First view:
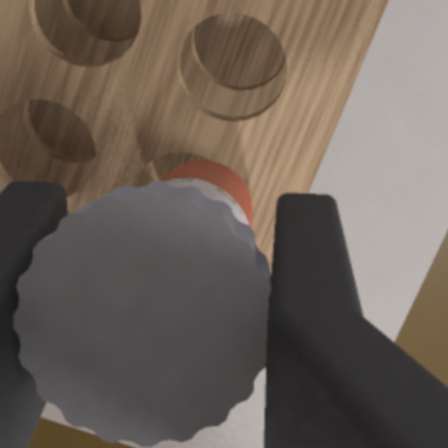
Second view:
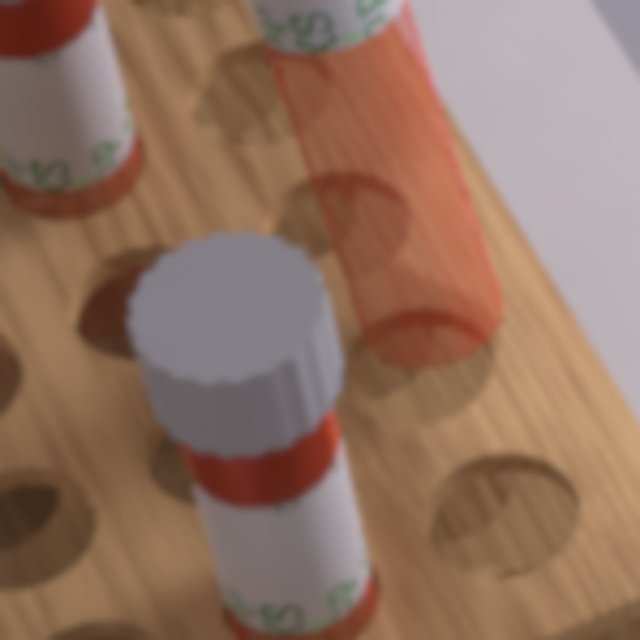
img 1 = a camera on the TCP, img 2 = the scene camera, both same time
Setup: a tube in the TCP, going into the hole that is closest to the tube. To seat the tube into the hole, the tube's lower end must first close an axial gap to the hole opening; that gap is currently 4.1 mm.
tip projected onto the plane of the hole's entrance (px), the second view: (440, 347)
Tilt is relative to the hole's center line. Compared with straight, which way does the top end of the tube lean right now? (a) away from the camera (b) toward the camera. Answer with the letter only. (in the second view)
a
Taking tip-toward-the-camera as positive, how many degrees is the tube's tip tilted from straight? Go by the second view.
13 degrees
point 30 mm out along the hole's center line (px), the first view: (164, 256)
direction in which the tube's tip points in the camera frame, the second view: [0.19, 0.74, 0.65]
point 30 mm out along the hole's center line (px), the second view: (389, 227)
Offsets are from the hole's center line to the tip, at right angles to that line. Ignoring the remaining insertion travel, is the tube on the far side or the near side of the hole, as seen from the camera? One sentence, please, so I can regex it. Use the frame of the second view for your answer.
It is on the far side.
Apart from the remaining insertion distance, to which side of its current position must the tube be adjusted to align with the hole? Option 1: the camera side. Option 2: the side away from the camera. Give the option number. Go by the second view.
1
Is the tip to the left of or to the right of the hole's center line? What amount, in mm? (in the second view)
4 mm right
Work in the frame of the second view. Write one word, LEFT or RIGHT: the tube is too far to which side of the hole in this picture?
RIGHT
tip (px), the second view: (436, 328)
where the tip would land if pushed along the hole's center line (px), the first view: (205, 202)
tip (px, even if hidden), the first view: (203, 208)
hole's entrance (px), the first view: (183, 202)
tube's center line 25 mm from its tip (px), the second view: (390, 190)
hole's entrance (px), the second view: (417, 366)
